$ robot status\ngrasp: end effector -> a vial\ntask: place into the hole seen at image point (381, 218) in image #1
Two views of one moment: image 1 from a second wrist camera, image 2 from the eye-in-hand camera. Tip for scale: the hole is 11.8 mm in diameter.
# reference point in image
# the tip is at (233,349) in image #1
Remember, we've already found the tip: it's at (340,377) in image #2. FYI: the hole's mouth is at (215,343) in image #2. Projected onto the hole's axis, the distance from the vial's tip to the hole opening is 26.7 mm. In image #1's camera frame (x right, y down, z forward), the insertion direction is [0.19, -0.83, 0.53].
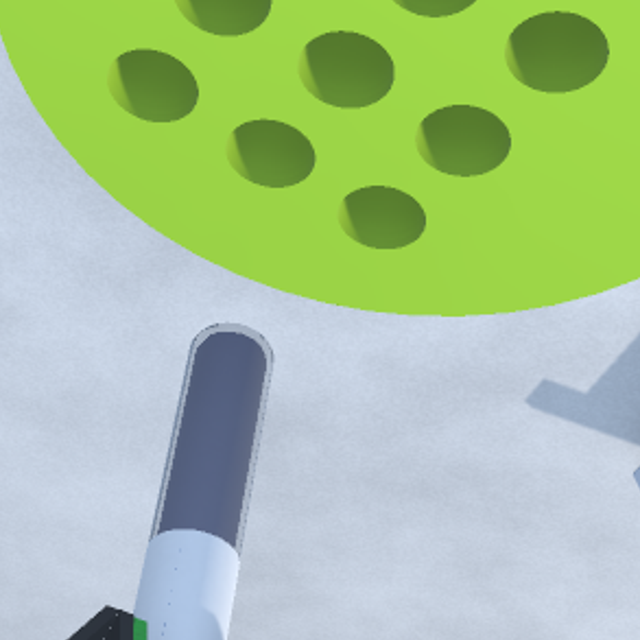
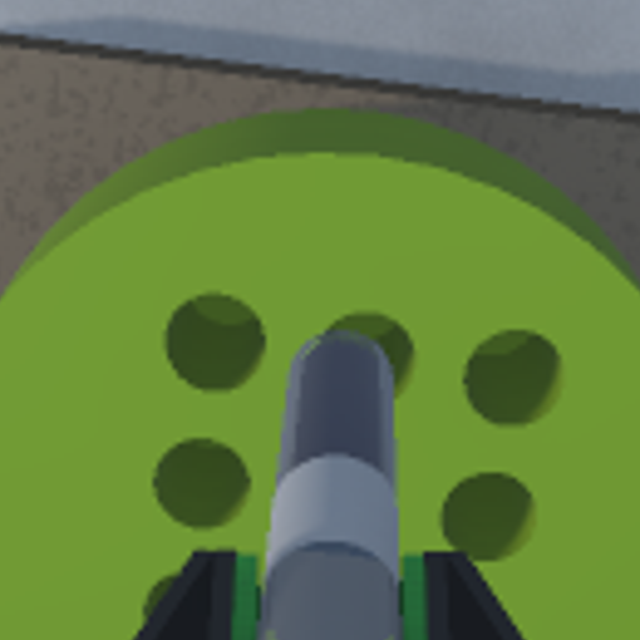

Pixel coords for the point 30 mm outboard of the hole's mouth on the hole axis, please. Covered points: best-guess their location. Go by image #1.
(349,395)
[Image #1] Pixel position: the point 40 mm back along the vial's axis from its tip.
(181,619)
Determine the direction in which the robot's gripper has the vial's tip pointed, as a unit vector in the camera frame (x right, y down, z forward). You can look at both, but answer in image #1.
[0.16, -0.81, 0.57]
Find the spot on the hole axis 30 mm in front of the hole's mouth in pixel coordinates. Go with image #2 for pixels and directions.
(196,430)
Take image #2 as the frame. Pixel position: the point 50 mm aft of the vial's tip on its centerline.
(330,620)
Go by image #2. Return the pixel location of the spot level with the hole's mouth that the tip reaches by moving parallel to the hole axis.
(340,305)
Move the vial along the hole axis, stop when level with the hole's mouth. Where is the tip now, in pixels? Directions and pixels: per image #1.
(269,194)
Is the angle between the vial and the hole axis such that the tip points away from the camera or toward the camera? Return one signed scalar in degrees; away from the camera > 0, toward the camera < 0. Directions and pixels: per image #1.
3
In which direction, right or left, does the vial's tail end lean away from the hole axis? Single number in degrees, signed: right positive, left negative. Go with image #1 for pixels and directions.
2
